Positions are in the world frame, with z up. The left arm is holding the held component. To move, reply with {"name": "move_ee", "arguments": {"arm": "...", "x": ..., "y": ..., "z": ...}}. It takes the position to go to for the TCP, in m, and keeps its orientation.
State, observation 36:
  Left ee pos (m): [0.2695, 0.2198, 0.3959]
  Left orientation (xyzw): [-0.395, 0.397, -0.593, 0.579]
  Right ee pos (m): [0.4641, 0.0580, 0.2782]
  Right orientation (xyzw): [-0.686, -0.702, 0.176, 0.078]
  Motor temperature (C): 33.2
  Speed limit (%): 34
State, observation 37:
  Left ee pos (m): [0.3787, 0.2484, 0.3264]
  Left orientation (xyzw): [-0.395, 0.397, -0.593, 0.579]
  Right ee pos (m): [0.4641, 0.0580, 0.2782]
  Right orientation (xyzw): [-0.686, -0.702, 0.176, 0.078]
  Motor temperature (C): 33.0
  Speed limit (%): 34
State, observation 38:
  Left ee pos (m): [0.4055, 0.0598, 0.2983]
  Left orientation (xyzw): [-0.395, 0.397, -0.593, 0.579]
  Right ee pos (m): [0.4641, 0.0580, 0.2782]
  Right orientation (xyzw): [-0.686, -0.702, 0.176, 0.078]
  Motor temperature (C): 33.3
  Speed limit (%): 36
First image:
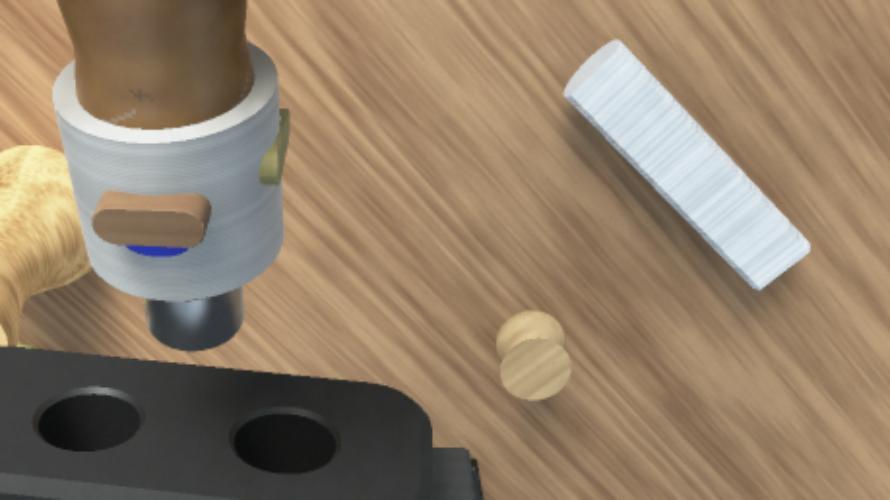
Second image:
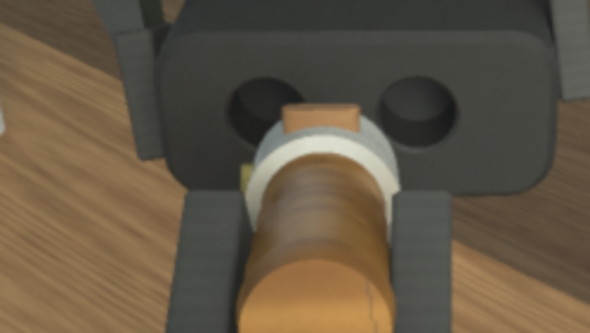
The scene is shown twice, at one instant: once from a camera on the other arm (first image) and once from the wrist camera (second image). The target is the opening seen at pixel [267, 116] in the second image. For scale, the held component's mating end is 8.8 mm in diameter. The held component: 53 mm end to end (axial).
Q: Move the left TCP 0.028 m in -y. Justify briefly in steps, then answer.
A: Now at [0.4055, 0.0598, 0.2983]
Move by [0.0000, -0.0280, 0.0000]
x: 0.4055 + 0.0000 = 0.4055
y: 0.0598 - 0.0280 = 0.0318
z: 0.2983 + 0.0000 = 0.2983
Answer: {"name": "move_ee", "arguments": {"arm": "left", "x": 0.4055, "y": 0.0318, "z": 0.2983}}
